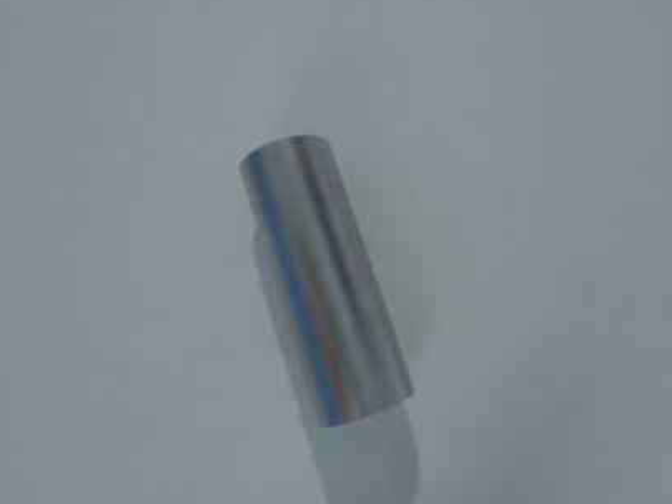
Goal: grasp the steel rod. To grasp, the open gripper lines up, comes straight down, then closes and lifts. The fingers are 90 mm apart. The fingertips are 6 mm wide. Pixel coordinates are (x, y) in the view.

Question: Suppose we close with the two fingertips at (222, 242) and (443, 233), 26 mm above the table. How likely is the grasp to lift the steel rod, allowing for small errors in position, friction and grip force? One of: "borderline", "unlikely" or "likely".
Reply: borderline
